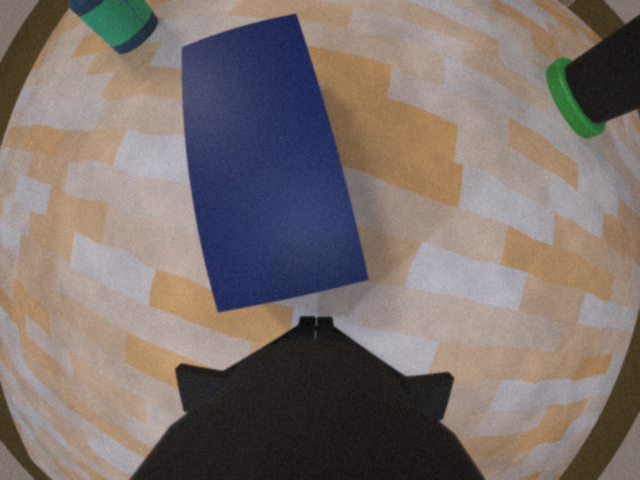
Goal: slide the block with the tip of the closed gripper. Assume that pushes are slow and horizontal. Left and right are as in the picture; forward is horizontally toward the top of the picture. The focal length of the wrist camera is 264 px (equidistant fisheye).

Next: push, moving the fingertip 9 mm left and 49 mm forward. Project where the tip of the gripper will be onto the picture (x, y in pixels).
[299, 244]

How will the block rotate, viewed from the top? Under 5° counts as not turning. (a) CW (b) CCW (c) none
c
